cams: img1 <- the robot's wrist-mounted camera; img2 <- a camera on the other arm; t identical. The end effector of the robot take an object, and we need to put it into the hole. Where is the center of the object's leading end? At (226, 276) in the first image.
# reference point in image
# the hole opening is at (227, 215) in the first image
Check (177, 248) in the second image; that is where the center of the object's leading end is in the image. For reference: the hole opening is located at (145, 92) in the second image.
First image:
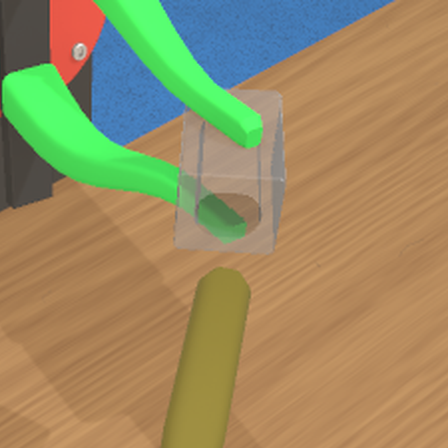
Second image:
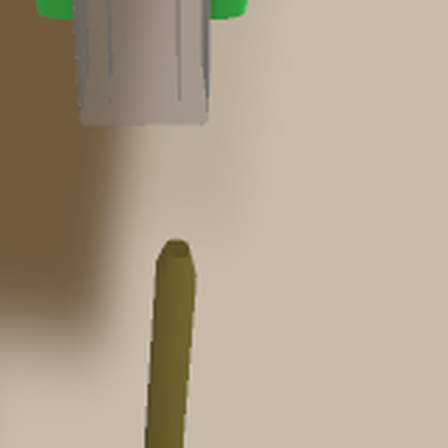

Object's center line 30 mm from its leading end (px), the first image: (202, 391)
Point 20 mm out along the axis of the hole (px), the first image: (226, 271)
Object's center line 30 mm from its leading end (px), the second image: (166, 399)
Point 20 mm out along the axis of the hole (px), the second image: (147, 204)
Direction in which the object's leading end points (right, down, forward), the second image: [0.05, -0.96, -0.29]
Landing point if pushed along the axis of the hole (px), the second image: (177, 93)
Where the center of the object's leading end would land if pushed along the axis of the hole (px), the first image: (228, 194)

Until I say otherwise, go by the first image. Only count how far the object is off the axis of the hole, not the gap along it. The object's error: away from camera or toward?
Toward the camera.

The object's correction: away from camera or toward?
Away from the camera.

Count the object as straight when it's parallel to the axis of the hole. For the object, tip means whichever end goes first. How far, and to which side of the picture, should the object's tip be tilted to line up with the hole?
7° to the left

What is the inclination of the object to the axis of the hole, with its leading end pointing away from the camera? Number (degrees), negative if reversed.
-4

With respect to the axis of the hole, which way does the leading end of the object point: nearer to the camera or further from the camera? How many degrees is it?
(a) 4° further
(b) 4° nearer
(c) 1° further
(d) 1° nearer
b

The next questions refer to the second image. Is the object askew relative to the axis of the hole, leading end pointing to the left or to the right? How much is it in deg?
Right, 4°

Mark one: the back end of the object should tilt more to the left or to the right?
right
